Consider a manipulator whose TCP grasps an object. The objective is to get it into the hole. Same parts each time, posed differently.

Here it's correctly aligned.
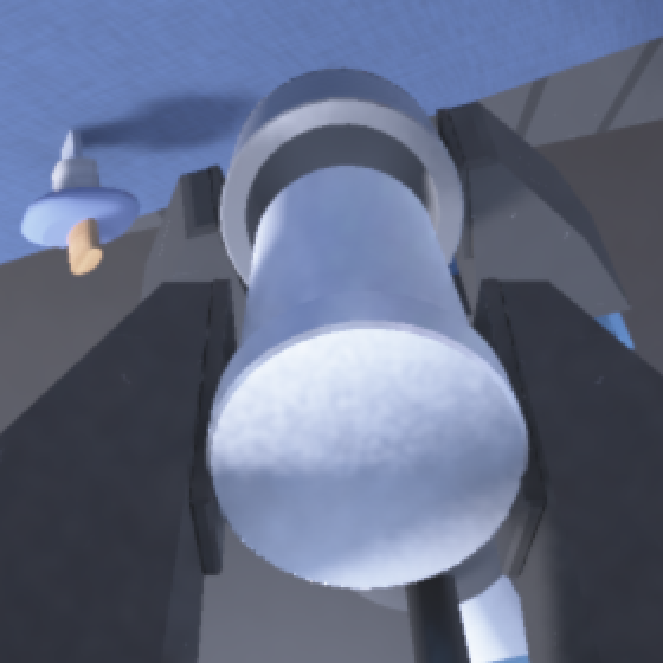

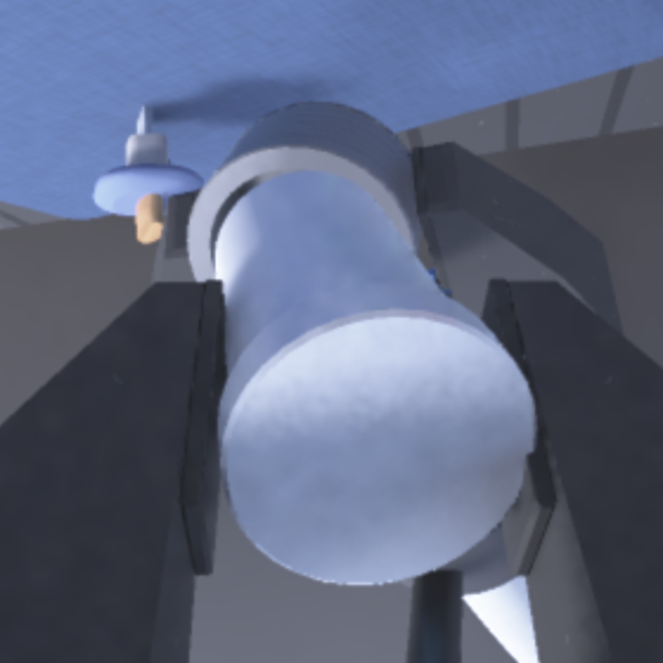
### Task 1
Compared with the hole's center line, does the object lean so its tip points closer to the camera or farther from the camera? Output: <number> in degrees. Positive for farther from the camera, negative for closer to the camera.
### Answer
+12
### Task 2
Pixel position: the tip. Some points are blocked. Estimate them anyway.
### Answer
[303, 253]
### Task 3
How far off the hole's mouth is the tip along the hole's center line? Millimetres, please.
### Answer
14.9 mm

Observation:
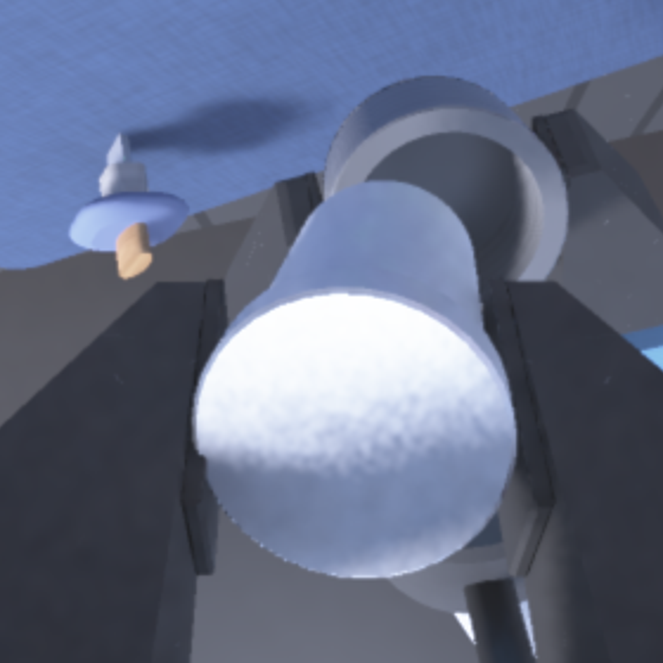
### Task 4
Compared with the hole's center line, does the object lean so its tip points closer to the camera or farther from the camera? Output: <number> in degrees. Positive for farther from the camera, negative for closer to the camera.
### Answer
+8
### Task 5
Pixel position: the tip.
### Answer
[383, 264]
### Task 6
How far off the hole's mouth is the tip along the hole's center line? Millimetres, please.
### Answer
12.8 mm

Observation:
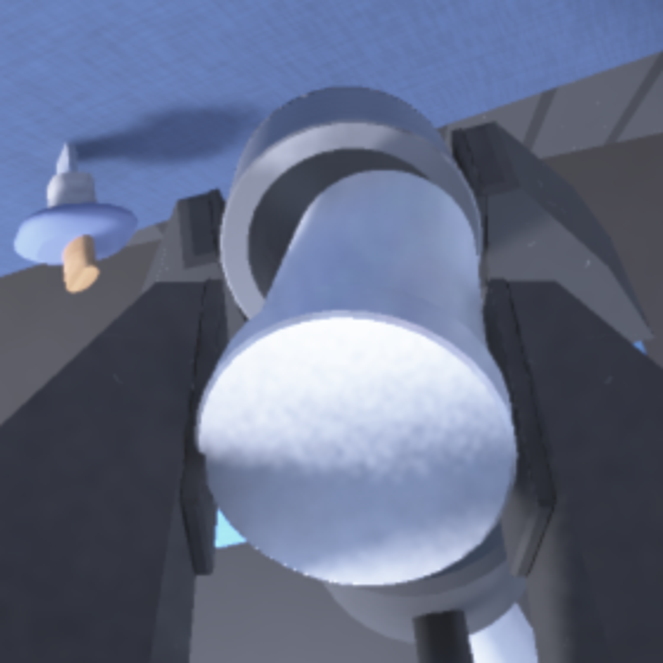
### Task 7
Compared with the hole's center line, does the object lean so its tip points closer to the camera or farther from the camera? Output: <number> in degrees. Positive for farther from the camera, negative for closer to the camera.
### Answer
+2
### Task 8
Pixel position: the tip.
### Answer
[384, 252]
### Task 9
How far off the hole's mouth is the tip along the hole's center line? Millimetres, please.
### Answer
1.6 mm

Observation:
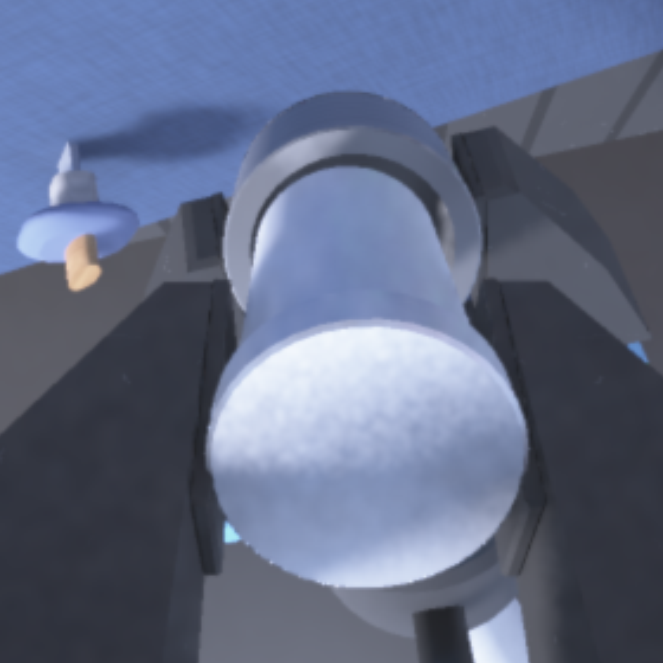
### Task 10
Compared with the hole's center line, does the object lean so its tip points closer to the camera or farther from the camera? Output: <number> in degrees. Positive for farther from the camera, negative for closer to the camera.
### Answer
0
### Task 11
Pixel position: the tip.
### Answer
[345, 248]
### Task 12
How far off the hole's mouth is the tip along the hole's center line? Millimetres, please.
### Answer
2.7 mm

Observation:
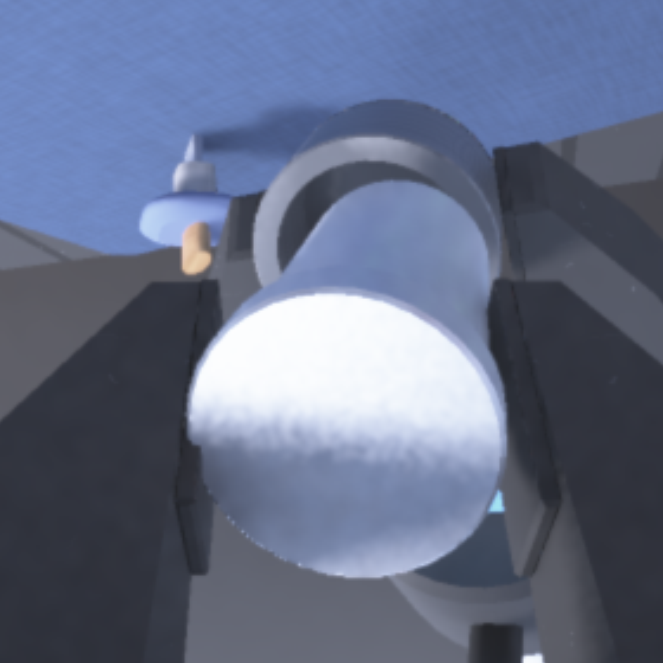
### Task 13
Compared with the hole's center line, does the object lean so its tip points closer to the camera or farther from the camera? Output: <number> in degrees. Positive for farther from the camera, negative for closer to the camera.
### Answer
+5
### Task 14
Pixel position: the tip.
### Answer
[398, 264]
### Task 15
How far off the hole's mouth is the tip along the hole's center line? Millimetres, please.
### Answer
6.4 mm

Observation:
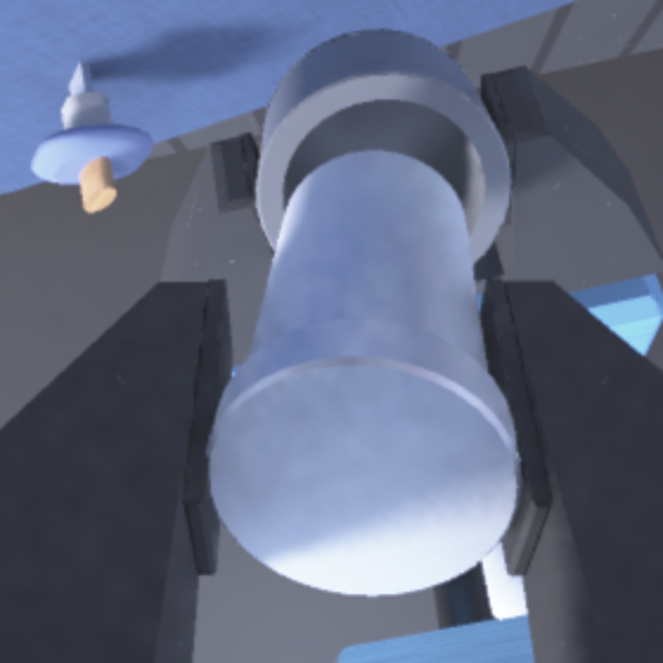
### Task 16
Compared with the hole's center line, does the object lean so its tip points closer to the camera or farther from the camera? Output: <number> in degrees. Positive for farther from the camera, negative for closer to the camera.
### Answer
+1
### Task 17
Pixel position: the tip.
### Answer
[374, 229]
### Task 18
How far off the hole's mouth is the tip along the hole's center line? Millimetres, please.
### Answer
8.2 mm

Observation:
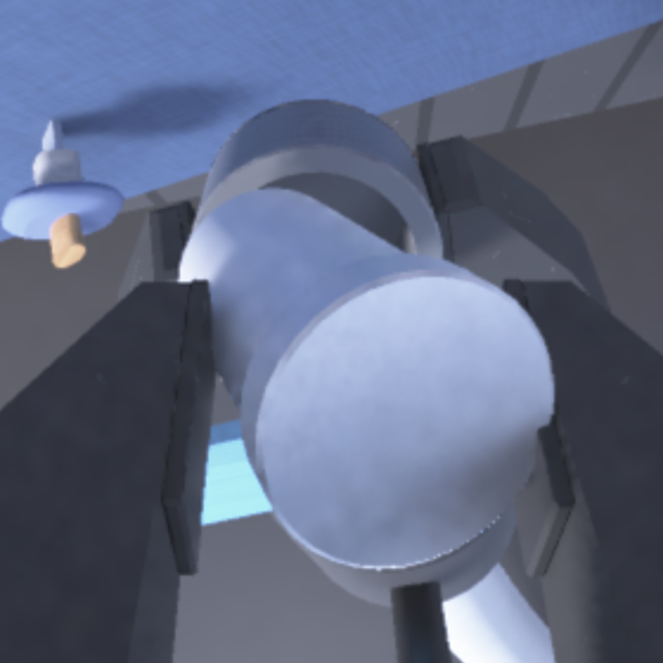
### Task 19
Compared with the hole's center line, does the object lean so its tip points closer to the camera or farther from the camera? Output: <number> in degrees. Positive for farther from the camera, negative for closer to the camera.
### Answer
+12
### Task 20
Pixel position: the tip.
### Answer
[265, 273]
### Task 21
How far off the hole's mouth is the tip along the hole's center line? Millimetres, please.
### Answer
4.7 mm
